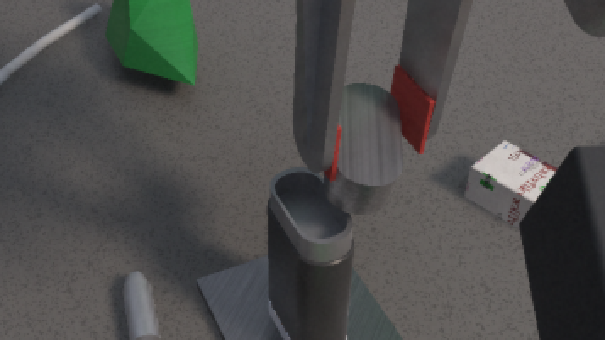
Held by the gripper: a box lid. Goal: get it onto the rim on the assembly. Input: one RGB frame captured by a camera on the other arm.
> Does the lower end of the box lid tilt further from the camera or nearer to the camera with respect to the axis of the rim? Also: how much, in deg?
Further, 13 degrees
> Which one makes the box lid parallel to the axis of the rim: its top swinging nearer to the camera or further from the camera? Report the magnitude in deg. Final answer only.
Further, 13 degrees
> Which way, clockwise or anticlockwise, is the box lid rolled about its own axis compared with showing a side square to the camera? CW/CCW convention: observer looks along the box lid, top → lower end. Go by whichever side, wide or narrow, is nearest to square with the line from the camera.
Anticlockwise
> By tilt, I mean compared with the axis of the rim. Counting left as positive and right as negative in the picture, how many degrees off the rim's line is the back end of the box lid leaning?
-9°
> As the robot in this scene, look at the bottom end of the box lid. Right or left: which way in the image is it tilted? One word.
left
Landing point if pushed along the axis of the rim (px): (353, 188)
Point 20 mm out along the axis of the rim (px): (311, 162)
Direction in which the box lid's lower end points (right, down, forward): [-0.11, 0.56, 0.82]
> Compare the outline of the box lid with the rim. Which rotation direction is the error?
Clockwise
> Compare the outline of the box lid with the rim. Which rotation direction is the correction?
Counterclockwise
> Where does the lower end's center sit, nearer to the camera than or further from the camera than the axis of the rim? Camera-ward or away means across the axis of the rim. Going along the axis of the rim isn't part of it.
Further
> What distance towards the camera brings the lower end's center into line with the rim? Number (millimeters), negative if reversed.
9.2
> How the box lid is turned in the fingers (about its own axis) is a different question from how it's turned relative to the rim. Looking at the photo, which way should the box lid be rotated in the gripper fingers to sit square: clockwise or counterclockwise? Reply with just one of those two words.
counterclockwise
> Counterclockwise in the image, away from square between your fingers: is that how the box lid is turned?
No
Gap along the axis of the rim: 12.8 mm
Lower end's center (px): (355, 163)
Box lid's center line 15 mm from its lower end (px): (364, 138)
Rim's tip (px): (310, 203)
